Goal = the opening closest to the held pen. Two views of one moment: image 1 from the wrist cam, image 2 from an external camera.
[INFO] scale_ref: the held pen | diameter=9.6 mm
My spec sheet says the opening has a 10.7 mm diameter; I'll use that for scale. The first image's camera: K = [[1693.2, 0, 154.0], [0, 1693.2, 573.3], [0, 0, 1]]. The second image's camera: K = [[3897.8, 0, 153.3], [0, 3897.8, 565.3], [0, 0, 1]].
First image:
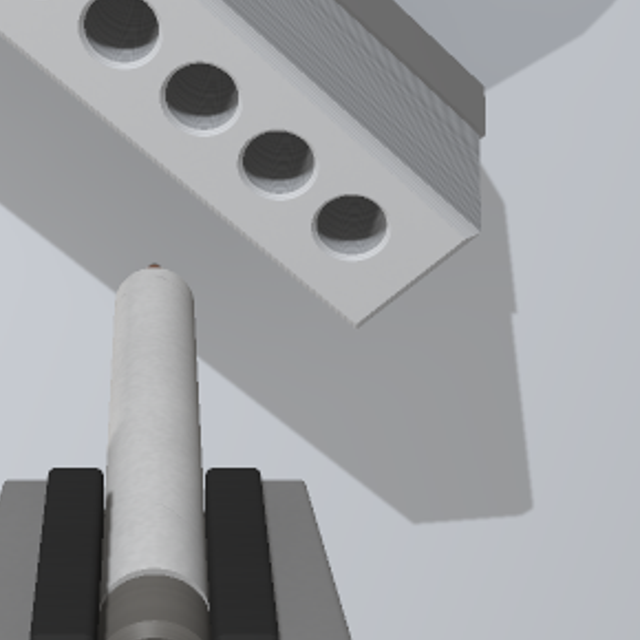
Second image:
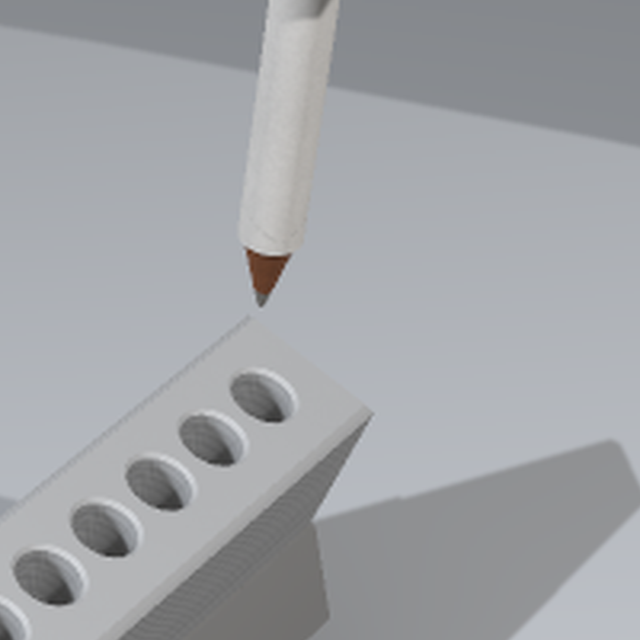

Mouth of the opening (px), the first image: [201, 99]
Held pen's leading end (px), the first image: [154, 266]
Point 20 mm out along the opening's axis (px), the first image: [186, 175]
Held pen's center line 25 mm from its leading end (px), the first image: [154, 346]
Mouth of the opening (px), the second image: [161, 481]
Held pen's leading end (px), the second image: [260, 305]
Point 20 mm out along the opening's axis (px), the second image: [207, 394]
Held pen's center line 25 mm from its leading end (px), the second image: [280, 166]
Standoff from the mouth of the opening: 41.4 mm
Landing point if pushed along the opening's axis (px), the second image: [162, 489]
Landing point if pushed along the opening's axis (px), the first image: [189, 98]
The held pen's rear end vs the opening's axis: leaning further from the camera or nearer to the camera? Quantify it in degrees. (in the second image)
0°
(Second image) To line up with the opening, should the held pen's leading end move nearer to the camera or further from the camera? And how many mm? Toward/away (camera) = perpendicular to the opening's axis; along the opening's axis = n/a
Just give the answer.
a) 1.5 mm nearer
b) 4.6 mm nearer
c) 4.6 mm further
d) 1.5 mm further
d
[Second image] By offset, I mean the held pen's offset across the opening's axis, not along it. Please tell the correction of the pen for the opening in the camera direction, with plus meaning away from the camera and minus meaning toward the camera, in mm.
+1.5 mm
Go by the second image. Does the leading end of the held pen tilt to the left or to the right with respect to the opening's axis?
Right
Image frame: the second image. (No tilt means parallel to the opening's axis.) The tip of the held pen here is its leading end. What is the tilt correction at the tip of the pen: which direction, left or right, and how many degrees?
Left, 16°
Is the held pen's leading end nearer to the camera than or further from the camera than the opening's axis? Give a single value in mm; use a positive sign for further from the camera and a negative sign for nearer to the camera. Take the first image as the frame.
0.3
